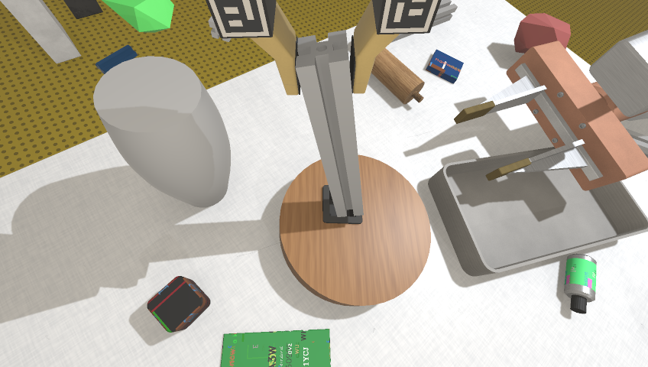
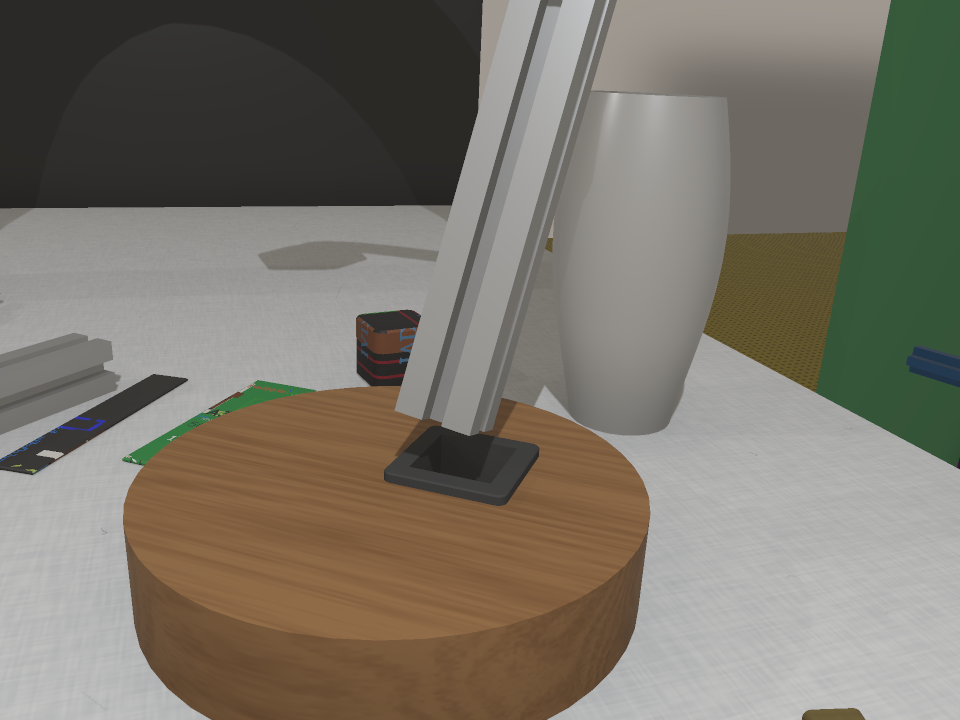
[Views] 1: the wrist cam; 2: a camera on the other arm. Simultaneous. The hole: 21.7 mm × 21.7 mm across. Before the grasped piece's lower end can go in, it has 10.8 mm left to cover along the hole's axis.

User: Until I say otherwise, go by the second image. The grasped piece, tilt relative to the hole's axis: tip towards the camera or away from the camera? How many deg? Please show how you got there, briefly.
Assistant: If it were straight, the grasped piece would be seen about 67° from end-on
It's seen about 81° from end-on
Its rear end leans 81 - 67 = 14° away from the camera, so its tip points towards the camera
Final answer: 14 degrees towards
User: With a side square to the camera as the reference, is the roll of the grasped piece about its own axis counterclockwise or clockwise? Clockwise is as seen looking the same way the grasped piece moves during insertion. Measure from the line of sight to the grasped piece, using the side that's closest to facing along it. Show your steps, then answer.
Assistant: Across its tip, its midline runs from (409, 408) to (481, 432)
Square to the camera, that would run from (406, 409) to (483, 431)
So it's rolled about 17° clockwise
Final answer: Clockwise
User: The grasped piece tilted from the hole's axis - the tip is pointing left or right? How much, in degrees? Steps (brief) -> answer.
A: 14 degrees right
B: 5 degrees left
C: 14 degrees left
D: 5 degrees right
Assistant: Tip at (445, 420)
50 mm back along its center line: (499, 228)
If it were straight, that would be at (451, 222)
The difference has a component of 49.3 px right
At about 4.17 px/mm, that's 49.3 / 4.17 = 11.8 mm
Its rear end leans asin(11.8 / 50) = 14° that way, so its tip points left
Final answer: C
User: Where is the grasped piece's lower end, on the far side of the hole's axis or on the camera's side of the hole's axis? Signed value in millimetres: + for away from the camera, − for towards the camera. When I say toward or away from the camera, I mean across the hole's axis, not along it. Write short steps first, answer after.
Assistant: The second image: tip at (445, 420), hole at (464, 457)
The first image: tip at (349, 204), hole at (342, 203)
Let g be the gap along the axis, d the offset away from the second image's camera, and s the offset to the right in the second image
s ≈ -5.4 mm
In the second image it looks 9.0 mm out along the axis: 0.9 g + 0.44 d + 0.01 s = 9.0
In the first image it looks 2.4 mm out along the axis: 0.41 g - 0.72 d + 0.56 s = 2.4
Solving: g = 10.8 mm, d = -1.4 mm
Final answer: -1.4
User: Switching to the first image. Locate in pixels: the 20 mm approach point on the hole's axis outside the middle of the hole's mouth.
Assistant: (348, 194)
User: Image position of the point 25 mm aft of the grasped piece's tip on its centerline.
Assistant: (346, 187)
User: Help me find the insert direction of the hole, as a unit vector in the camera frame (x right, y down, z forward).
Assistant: [-0.15, 0.41, 0.90]
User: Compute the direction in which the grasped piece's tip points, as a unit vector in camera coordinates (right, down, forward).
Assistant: [0.16, 0.53, 0.83]
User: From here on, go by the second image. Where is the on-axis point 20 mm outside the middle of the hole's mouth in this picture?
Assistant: (467, 385)
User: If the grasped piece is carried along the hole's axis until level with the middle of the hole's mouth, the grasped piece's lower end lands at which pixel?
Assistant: (443, 459)
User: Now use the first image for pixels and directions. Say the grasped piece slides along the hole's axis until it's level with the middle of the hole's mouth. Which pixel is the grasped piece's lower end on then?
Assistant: (346, 209)
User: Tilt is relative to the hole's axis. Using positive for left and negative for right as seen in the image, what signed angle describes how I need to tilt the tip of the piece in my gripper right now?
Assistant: 18°
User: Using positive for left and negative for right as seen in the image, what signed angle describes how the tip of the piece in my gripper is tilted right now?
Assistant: -18°
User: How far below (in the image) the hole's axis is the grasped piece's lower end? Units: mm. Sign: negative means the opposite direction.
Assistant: 4.5
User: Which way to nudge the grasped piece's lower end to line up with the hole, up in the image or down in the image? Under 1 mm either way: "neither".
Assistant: Up
